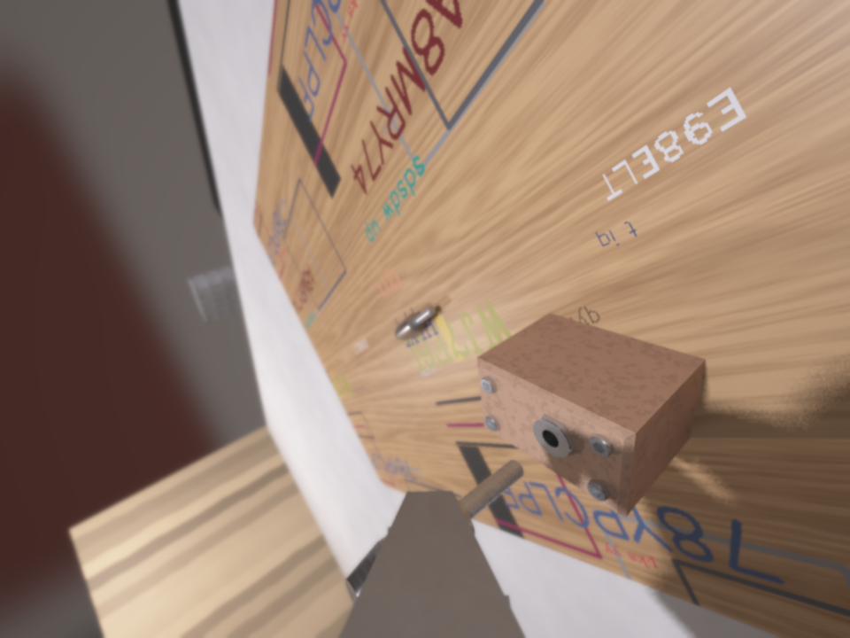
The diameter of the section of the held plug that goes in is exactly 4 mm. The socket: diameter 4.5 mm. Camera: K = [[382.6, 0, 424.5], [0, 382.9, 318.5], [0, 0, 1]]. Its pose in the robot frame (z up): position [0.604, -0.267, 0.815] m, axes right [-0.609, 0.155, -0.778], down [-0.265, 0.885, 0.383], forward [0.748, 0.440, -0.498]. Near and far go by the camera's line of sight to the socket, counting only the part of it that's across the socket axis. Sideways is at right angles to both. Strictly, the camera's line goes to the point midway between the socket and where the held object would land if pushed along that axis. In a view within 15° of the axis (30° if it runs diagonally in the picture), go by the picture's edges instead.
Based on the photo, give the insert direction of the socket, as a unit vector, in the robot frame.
[0.00, 0.00, -1.00]
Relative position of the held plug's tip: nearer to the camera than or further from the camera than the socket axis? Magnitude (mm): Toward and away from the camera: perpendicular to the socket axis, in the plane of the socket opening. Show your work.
Tip at (518, 466), socket at (550, 438)
Gap along the axis ≈ 11.4 mm
Pushed straight in, it lands at (550, 438)
Its miss has a component of 0.2 px nearer to the camera
Scale that way ≈ 2.52 px/mm
Offset = 0.2 / 2.52 = 0.1 mm
Answer: Nearer, 0.1 mm
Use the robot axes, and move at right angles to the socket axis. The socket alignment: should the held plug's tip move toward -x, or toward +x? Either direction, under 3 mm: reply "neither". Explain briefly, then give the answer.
Move toward the bottom of the picture ≈ 0.0 mm, along [-0.85, 0.52, 0.00]
Move further from the camera ≈ 0.1 mm, along [0.52, 0.85, 0.00]
x: 0.0 × -0.85 + 0.1 × 0.52 = 0.1 mm
Answer: neither
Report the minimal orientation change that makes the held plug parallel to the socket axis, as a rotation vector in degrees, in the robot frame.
[-6, 1, 0]
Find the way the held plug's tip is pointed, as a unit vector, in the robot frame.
[0.02, 0.10, -0.99]
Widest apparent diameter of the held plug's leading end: 14 px
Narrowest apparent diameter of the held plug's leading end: 7 px
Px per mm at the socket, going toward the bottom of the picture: 4.8
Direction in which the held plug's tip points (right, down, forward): [0.78, -0.30, 0.56]
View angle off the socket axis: 55°
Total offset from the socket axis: 0.1 mm
